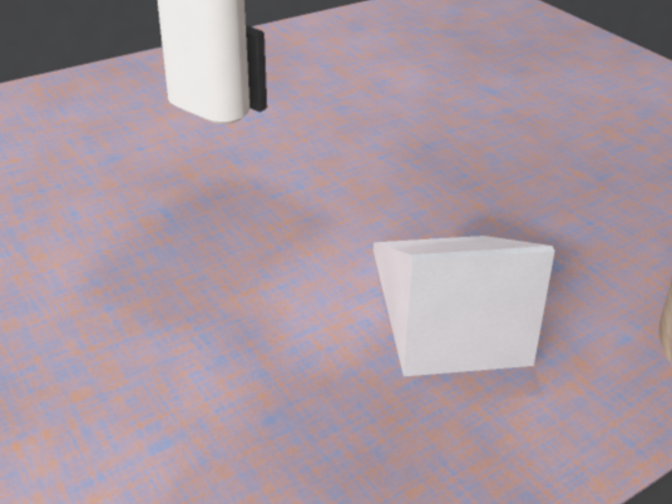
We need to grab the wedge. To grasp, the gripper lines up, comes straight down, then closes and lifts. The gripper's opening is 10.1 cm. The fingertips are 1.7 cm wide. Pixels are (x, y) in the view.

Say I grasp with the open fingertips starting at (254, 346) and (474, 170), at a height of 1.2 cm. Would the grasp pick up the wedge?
No
